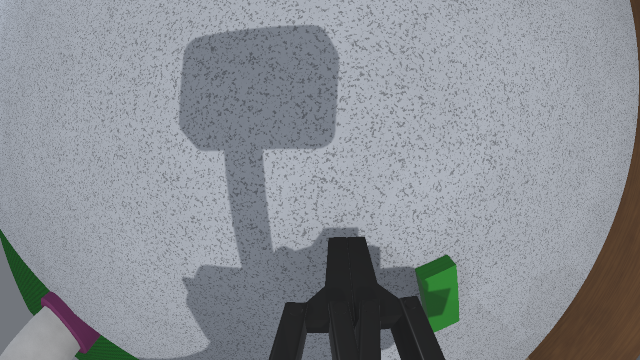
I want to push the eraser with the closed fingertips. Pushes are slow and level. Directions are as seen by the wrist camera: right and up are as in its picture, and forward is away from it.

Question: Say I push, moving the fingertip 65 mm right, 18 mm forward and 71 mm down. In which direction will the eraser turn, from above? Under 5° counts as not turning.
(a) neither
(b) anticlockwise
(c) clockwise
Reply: b

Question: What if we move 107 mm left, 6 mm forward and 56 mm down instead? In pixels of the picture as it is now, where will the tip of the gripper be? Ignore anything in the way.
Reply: [169, 318]

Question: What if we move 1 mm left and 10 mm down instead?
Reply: [343, 268]

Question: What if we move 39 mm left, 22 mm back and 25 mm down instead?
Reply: [253, 318]
